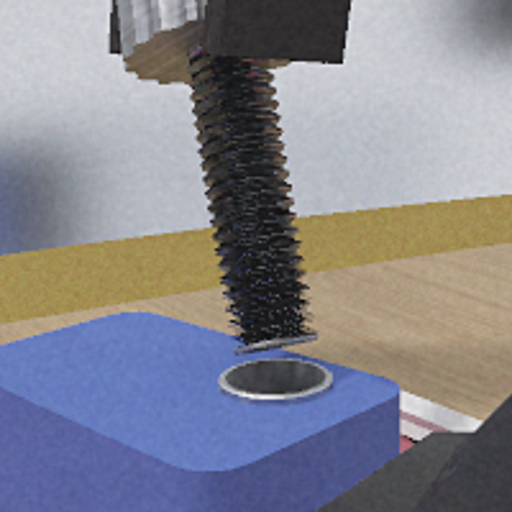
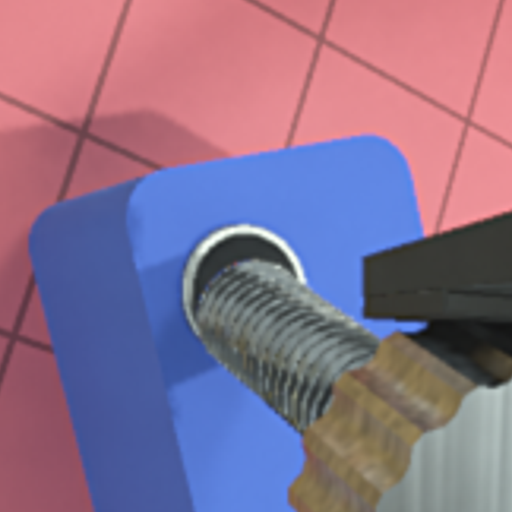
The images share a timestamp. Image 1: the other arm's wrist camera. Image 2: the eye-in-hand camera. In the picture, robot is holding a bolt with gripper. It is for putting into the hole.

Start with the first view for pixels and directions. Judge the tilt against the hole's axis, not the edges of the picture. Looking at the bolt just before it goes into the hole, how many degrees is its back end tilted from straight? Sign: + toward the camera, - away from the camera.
-19°
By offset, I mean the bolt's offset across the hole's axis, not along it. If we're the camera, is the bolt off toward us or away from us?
away from us
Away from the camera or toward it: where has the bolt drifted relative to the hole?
Away from it
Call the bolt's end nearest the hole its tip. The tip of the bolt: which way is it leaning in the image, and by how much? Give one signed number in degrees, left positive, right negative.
-10°
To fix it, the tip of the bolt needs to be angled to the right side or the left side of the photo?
It needs to be angled to the left side.
